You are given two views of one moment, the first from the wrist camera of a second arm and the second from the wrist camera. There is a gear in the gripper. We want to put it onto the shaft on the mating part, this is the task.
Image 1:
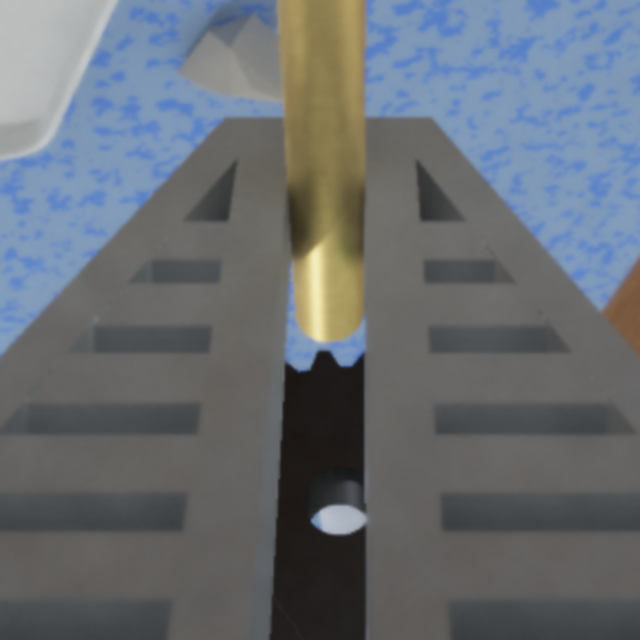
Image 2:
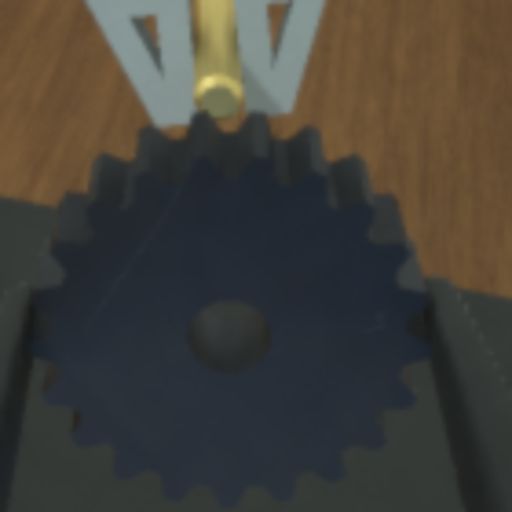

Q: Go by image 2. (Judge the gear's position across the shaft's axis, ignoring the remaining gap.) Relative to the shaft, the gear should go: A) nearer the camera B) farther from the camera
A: A
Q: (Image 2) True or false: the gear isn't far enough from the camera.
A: False
